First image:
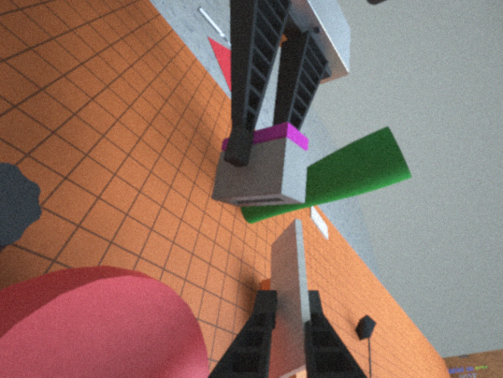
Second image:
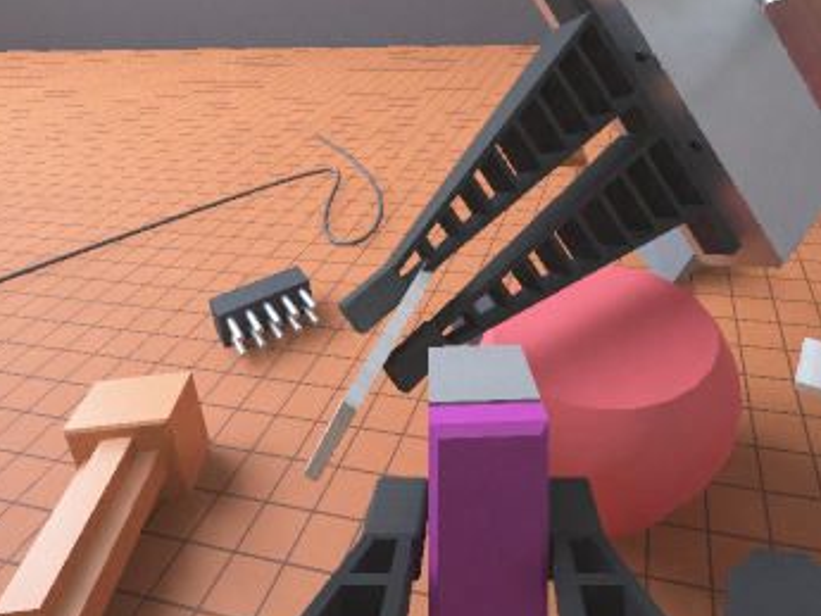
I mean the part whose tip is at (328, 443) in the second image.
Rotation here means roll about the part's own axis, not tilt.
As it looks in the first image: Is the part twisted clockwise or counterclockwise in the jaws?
Clockwise
